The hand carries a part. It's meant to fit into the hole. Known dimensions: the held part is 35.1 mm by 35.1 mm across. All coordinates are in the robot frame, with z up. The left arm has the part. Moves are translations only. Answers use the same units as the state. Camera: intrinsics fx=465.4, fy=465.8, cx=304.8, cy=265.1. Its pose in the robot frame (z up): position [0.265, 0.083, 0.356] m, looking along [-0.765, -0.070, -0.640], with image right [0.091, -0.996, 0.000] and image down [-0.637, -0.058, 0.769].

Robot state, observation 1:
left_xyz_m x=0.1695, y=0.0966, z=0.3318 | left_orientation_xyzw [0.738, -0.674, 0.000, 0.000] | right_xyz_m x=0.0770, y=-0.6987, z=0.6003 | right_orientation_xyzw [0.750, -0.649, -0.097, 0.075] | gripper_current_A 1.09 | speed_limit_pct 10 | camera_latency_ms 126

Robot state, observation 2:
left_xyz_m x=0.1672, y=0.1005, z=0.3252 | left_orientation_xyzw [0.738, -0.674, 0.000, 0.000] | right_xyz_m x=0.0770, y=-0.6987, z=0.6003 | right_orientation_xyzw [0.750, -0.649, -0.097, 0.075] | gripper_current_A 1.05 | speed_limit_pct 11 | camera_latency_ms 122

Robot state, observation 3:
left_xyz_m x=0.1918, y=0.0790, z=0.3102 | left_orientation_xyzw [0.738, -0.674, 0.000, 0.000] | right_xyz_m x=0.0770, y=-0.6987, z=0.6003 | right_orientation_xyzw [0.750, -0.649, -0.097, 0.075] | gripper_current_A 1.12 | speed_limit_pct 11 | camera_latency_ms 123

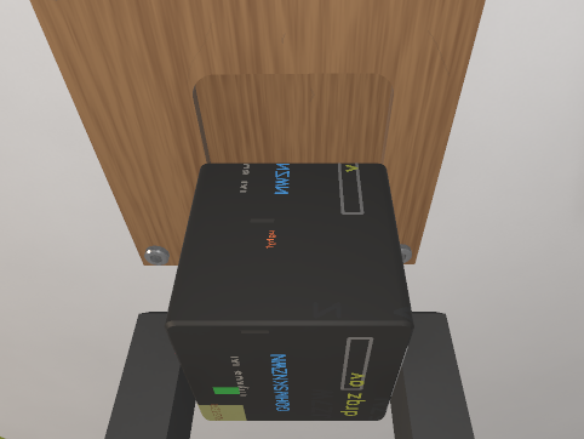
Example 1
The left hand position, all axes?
x=0.1918, y=0.0790, z=0.3102
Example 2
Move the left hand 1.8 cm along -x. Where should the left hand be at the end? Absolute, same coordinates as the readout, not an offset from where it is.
x=0.1738, y=0.0790, z=0.3102
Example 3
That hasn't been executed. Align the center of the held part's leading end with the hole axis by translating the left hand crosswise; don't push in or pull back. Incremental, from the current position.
x=0.0036, y=0.0005, z=0.0000
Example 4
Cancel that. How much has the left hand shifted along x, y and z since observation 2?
x=0.0246, y=-0.0215, z=-0.0150
